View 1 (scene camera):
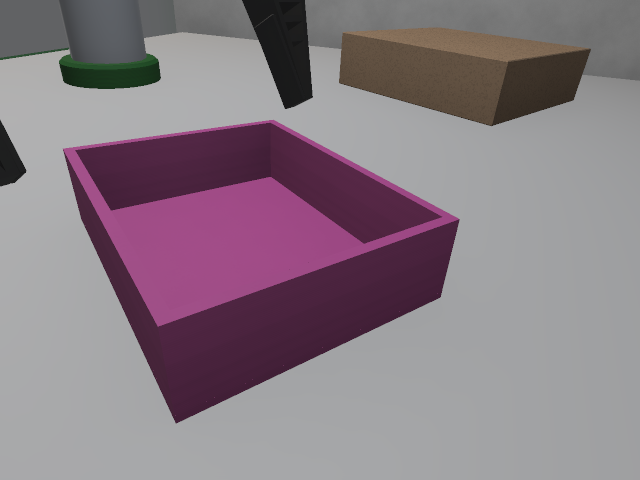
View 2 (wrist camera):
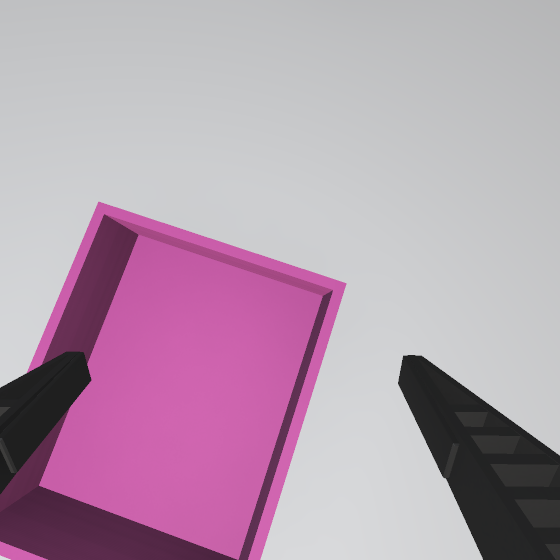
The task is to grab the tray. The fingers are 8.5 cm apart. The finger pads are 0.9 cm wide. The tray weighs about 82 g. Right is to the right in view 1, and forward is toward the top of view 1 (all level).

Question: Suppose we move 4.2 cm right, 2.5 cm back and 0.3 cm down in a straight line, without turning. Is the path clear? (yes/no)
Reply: yes
